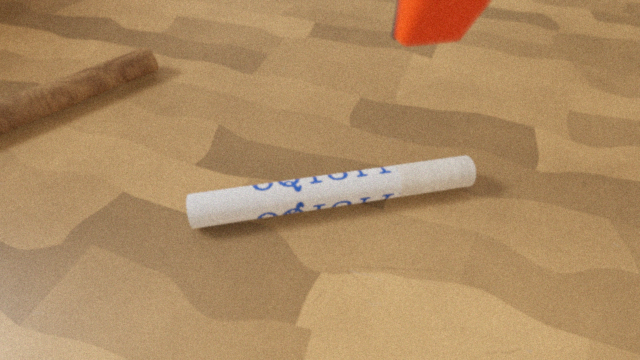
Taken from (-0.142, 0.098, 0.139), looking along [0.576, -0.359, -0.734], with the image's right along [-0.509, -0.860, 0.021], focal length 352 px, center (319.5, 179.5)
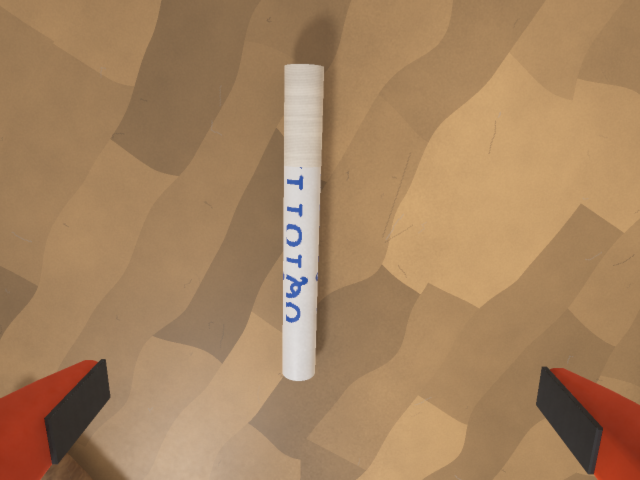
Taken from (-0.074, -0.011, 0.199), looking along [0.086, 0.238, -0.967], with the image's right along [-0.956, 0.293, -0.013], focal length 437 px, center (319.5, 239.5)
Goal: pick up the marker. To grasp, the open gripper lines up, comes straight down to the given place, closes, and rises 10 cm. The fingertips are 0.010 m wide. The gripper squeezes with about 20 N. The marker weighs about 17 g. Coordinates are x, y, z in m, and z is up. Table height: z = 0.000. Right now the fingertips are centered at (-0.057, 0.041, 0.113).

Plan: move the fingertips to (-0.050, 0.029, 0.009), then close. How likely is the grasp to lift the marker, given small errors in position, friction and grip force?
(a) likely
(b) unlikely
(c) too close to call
c
